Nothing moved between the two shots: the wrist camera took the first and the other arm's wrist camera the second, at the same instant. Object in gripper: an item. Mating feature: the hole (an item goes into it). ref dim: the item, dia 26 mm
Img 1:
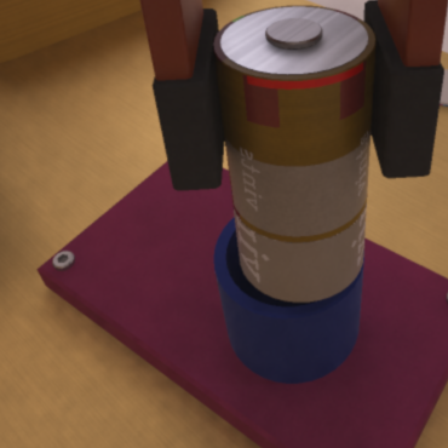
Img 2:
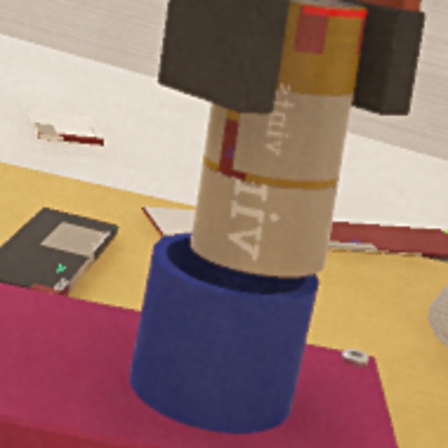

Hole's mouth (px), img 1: [288, 251]
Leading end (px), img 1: [301, 252]
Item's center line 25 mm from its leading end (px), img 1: [298, 159]
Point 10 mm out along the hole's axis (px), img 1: [286, 221]
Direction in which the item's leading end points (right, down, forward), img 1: [0.03, 0.81, 0.59]
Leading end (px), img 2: [257, 255]
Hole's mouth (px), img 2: [235, 264]
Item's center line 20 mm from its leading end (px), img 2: [272, 154]
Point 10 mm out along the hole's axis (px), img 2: [245, 215]
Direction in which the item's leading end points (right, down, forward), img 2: [-0.13, 0.98, 0.15]
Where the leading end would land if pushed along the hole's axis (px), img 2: [254, 268]
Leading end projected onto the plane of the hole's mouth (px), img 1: [301, 260]

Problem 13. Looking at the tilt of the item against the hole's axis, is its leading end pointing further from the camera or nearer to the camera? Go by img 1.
Nearer

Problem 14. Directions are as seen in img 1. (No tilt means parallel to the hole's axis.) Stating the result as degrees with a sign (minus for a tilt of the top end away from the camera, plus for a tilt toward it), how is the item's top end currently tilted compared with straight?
-5°

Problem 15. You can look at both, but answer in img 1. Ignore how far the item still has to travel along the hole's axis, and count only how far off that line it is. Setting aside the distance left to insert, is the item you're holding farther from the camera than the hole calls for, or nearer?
Nearer

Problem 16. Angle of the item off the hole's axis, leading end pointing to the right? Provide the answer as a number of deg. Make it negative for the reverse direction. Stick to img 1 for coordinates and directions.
0
